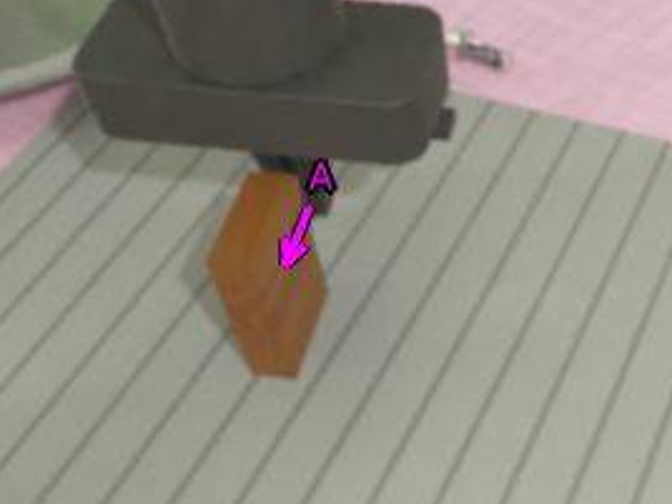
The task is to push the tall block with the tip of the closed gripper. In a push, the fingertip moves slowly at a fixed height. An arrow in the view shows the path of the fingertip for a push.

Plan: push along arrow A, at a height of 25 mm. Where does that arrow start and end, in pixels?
From (308, 208) to (286, 262)

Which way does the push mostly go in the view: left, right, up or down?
down

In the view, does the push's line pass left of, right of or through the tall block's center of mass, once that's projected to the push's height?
Through it

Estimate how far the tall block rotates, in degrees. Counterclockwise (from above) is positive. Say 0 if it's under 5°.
0
